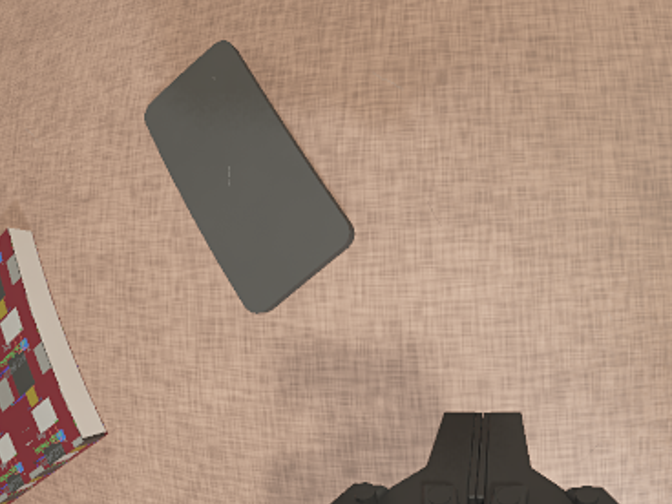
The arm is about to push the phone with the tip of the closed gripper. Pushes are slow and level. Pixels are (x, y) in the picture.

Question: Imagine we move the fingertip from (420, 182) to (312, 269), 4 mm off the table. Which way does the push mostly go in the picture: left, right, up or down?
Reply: left

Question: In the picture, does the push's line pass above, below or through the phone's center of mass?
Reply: Below it

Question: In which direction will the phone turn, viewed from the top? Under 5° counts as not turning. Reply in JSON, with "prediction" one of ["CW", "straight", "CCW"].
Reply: {"prediction": "CW"}
